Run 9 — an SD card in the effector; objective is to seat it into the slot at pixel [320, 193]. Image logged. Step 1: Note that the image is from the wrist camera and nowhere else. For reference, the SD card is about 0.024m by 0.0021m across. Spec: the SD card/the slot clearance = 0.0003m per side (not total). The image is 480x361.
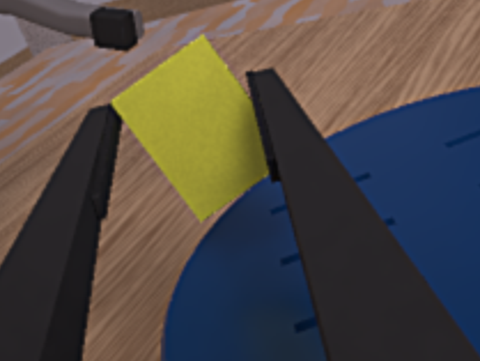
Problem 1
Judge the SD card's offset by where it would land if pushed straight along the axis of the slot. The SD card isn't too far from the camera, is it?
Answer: No, it isn't.
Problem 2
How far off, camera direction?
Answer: 12.5 mm too close to the camera.
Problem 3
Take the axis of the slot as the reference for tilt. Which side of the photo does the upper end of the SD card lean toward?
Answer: The left.
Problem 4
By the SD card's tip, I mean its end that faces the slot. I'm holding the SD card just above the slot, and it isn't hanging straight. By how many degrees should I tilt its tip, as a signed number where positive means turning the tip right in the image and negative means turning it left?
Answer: -14°
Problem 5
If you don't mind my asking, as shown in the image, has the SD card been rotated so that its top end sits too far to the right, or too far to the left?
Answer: Its top end sits 14° too far to the left.
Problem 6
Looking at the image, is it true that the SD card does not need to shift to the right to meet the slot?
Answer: No
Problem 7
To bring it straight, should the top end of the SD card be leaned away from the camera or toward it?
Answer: Lean it 8 degrees toward the camera.
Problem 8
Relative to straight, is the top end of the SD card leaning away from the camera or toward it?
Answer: It leans 8 degrees away from the camera.
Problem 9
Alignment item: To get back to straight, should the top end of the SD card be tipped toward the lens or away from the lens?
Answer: The top end should be tipped 8° toward the lens.
